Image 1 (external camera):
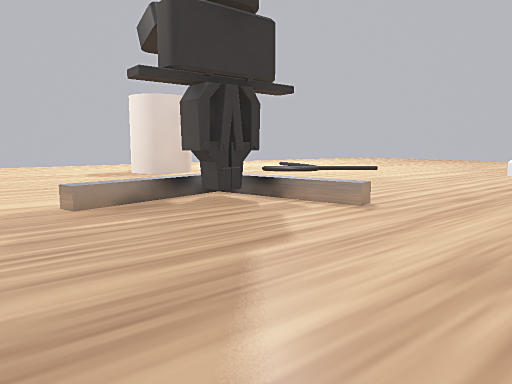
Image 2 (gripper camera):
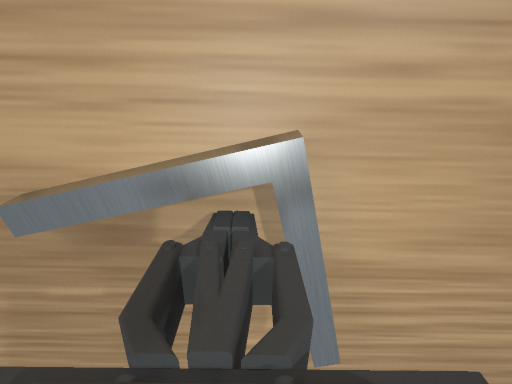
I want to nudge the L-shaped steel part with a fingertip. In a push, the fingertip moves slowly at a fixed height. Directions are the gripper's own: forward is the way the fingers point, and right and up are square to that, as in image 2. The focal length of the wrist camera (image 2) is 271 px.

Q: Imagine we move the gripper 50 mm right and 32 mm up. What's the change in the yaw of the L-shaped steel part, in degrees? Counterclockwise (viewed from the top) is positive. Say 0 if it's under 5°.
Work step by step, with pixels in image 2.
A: The push goes from (234, 233) to (343, 174).
In image 2, it goes mostly right.
The center of mass is at (233, 232).
The push's line passes through the center of mass.
Pushing right, through the center of mass, slides it with almost no turn.
Answer: 0

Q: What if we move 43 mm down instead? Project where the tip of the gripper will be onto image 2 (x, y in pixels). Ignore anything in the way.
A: (235, 299)
